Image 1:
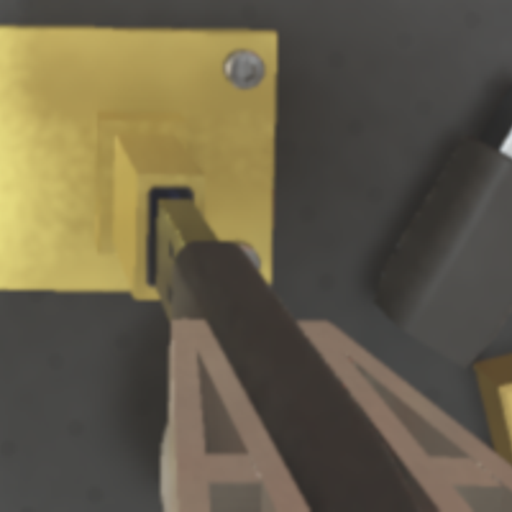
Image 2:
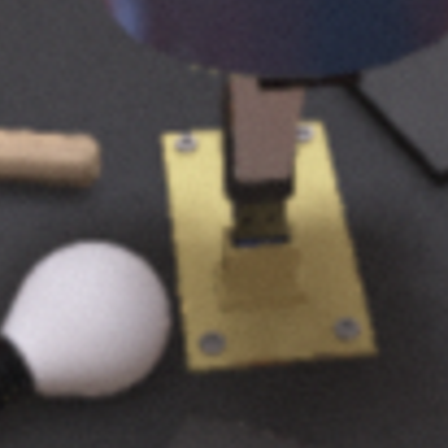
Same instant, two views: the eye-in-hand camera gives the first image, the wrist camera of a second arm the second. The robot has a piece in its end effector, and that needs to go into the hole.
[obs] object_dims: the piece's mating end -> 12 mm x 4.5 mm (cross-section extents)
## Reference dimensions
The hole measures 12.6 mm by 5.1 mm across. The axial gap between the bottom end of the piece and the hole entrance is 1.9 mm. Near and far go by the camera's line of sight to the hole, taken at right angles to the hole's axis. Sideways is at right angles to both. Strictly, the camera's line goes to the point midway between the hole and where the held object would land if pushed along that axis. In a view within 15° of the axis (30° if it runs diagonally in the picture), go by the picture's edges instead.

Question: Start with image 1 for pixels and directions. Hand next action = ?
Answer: It's lined up and straight, so slide it straight in.
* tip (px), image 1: [174, 245]
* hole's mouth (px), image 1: [169, 237]
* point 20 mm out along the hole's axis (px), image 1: [230, 349]
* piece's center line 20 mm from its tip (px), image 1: [239, 363]
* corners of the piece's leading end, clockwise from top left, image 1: [157, 198], [192, 199], [190, 291], [155, 291]
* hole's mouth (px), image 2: [259, 236]
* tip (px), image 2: [259, 230]
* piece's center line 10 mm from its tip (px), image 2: [259, 197]
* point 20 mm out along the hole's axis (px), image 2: [258, 169]
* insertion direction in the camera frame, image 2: [-0.01, 0.71, 0.71]
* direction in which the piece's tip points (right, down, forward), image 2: [-0.01, 0.70, 0.71]
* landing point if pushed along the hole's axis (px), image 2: [259, 236]
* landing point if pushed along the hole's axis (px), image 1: [169, 237]

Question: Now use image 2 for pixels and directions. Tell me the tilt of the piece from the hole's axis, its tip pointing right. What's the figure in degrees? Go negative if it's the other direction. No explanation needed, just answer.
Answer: 0

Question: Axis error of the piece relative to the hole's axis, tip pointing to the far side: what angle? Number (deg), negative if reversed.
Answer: 0
